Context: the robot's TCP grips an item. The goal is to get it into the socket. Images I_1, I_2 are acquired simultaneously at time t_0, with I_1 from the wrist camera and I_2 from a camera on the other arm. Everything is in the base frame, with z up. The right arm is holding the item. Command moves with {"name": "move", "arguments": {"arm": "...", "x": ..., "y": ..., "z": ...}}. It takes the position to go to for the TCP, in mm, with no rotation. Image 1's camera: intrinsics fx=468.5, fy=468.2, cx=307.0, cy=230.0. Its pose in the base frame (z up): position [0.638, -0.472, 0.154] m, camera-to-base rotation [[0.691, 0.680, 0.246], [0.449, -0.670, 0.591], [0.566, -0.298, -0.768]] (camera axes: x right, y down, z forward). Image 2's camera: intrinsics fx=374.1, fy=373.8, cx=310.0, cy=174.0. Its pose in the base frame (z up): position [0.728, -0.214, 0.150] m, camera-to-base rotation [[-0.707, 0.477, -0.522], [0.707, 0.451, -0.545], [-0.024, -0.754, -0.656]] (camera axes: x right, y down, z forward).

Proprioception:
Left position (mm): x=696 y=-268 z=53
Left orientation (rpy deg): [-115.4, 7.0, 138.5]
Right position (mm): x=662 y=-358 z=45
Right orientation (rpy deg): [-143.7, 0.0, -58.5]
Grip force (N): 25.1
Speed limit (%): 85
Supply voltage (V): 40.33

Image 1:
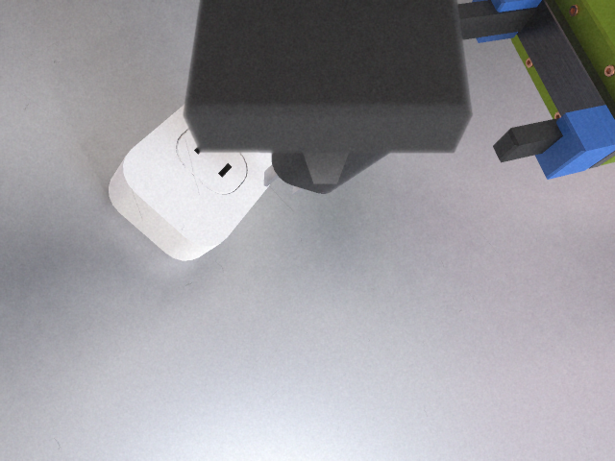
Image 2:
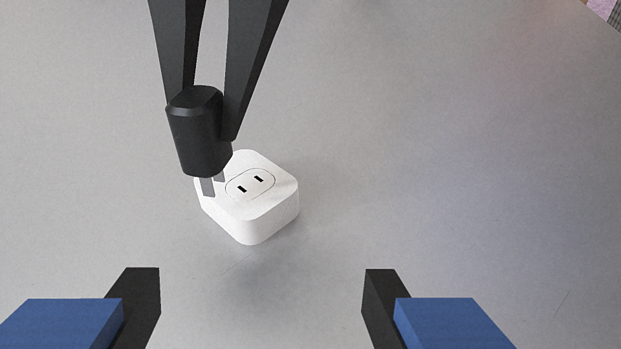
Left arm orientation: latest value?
[-115.4, 7.0, 138.5]
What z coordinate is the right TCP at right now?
45 mm
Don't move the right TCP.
{"name": "move", "arguments": {"arm": "right", "x": 662, "y": -358, "z": 45}}
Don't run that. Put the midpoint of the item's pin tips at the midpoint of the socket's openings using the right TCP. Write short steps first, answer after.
Now at x=662 y=-358 z=45
Move by x=-24 y=-3 z=-15
x: 662 - 24 = 638
y: -358 - 3 = -361
z: 45 - 15 = 30
Answer: {"name": "move", "arguments": {"arm": "right", "x": 638, "y": -361, "z": 30}}
